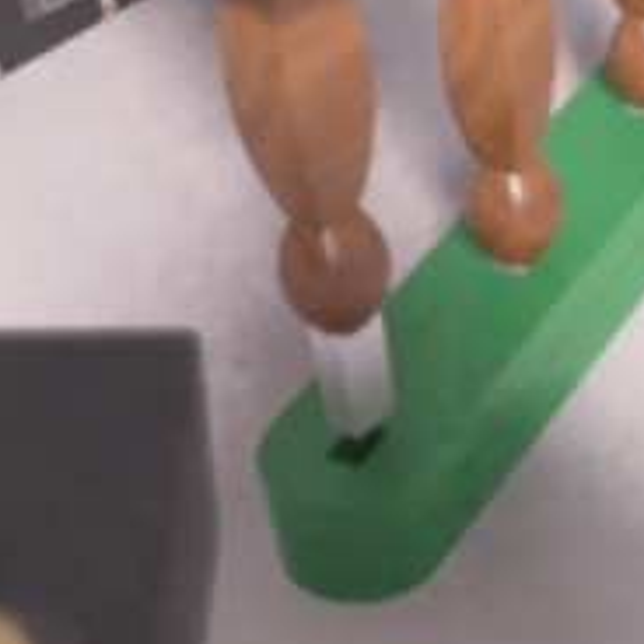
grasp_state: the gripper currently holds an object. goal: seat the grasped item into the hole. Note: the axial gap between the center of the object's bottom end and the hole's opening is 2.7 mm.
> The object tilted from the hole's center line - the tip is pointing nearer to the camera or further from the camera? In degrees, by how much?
0°
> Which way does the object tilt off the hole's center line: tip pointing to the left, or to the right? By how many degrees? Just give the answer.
0°
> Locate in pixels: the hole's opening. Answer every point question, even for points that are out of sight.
(357, 443)
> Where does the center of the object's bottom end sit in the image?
(362, 417)
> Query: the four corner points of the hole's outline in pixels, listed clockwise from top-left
(356, 420), (391, 430), (359, 468), (323, 457)
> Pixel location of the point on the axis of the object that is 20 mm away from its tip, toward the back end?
(331, 249)
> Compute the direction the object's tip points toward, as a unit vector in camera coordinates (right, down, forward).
[0.13, 0.73, 0.67]
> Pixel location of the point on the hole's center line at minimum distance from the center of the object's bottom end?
(353, 422)
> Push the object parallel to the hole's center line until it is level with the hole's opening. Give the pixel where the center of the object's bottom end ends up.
(366, 437)
